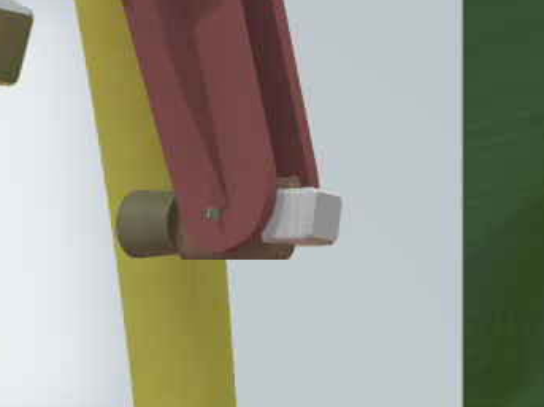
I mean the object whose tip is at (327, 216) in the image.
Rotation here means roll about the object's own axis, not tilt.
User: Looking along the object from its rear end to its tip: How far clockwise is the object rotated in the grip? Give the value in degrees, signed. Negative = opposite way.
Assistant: -5
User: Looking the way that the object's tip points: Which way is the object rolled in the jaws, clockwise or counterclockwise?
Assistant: counterclockwise
